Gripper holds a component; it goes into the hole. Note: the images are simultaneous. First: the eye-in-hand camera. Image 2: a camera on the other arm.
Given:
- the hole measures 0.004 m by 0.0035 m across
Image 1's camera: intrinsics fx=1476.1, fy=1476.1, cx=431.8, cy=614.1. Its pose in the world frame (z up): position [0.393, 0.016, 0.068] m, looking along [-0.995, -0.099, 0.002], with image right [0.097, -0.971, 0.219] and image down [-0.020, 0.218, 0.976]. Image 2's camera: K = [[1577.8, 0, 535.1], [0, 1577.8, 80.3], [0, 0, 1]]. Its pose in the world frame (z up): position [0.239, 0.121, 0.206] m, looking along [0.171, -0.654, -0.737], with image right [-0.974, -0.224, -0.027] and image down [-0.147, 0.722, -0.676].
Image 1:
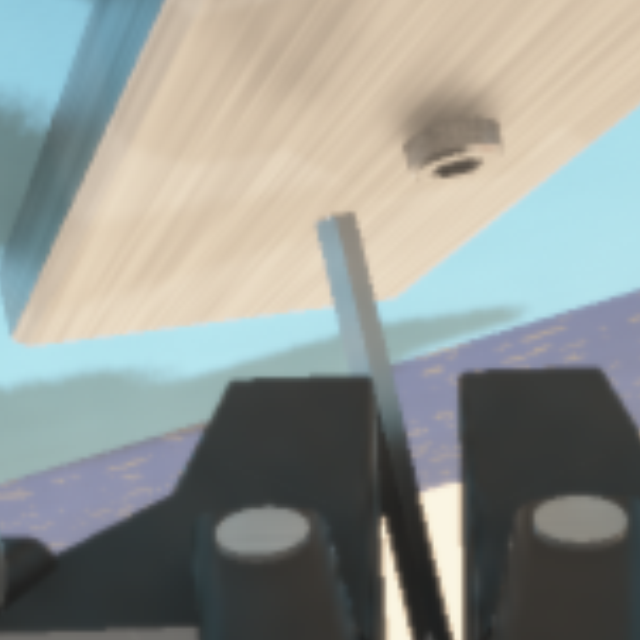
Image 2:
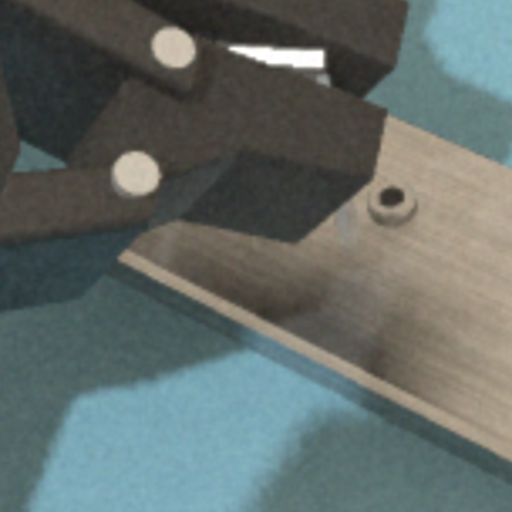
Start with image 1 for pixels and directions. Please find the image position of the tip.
(335, 219)
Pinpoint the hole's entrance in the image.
(457, 167)
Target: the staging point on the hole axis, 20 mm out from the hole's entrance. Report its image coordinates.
(520, 449)
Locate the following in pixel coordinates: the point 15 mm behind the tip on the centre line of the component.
(385, 437)
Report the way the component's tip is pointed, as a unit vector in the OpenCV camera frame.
[-0.23, -0.97, 0.02]
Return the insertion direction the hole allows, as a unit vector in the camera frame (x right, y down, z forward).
[-0.22, -0.98, 0.00]
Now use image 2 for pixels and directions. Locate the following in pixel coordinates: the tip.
(350, 236)
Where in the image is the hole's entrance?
(391, 197)
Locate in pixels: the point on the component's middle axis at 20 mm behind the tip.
(327, 136)
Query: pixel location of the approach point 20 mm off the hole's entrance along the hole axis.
(376, 98)
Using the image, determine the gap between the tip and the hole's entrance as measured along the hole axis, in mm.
3 mm
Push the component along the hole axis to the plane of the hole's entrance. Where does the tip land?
(352, 248)
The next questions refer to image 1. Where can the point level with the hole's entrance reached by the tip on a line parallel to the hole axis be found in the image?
(327, 181)
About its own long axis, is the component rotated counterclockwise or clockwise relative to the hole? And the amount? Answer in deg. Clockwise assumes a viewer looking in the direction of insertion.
Unclear from this view: probably between 18 deg counterclockwise and 51 deg counterclockwise. A closer look or another angle would help.
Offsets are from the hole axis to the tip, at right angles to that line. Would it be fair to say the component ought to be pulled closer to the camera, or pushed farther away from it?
pushed
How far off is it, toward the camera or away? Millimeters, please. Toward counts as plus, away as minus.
+4 mm
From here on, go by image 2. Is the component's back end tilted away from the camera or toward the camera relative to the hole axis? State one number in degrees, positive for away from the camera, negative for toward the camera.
1
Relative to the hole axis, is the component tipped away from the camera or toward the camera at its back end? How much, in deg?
away, 1 deg
